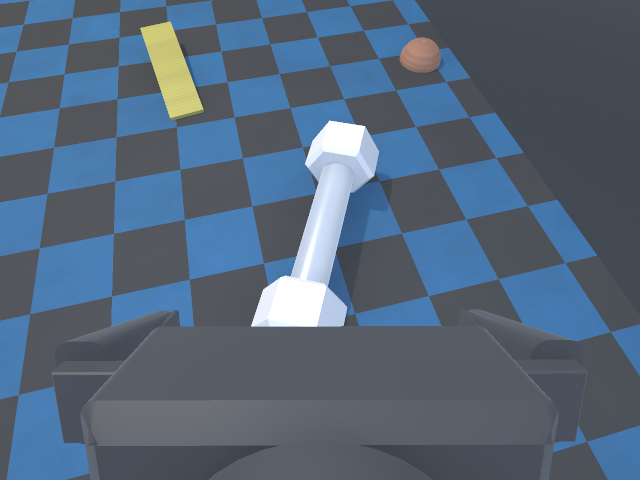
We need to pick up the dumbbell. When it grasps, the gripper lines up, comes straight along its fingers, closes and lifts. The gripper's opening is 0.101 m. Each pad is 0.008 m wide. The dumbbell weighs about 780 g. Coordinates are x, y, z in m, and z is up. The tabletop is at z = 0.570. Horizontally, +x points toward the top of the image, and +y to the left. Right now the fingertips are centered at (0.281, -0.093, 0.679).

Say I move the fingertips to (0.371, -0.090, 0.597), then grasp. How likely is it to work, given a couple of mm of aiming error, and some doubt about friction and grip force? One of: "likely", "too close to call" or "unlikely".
too close to call
